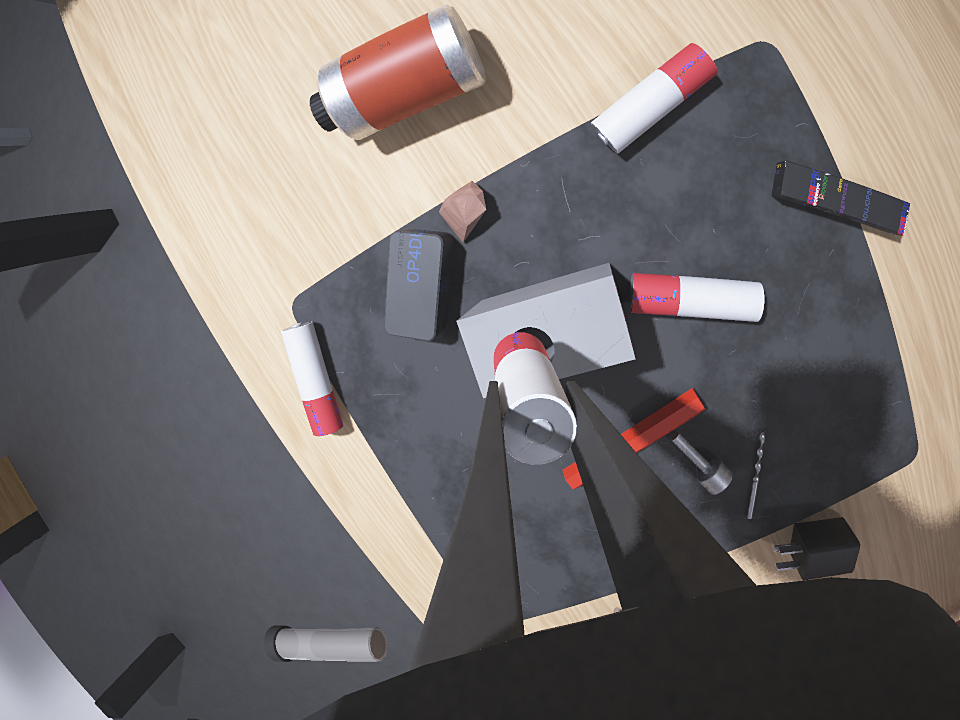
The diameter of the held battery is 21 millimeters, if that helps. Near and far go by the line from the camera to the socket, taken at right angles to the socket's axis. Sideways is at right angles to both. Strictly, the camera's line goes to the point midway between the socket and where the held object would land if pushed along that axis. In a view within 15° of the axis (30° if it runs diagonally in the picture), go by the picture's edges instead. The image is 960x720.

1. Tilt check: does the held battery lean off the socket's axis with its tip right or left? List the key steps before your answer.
Tip at (520, 357)
50 mm back along its center line: (531, 404)
If it were straight, that would be at (496, 403)
The difference has a component of 32.0 px right
At about 3.28 px/mm, that's 32.0 / 3.28 = 9.8 mm
Its tail end leans asin(9.8 / 50) = 11° that way, so its tip points left
So: left

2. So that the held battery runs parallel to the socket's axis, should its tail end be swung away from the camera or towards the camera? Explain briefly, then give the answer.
Tip at (520, 357)
50 mm back along its center line: (531, 404)
If it were straight, that would be at (496, 403)
The difference has a component of 13.6 px towards the camera
At about 3.03 px/mm, that's 13.6 / 3.03 = 4.5 mm
Its tail end leans asin(4.5 / 50) = 5° that way, so its tip points away from the camera
So: away

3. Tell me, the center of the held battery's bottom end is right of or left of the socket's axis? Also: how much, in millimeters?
2.6 mm left

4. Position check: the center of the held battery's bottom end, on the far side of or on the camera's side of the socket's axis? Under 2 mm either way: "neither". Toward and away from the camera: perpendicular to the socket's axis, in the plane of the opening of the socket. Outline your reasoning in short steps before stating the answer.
Tip at (520, 357), socket at (530, 350)
Gap along the axis ≈ 32.2 mm
Pushed straight in, it lands at (530, 338)
Its miss has a component of 11.1 px towards the camera
Scale that way ≈ 2.12 px/mm
Offset = 11.1 / 2.12 = 5.2 mm
So: camera's side

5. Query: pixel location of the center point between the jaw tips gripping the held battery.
(531, 403)

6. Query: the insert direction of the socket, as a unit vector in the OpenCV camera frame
[0.21, -0.28, 0.94]

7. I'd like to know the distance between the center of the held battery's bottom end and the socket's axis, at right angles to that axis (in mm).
5.8
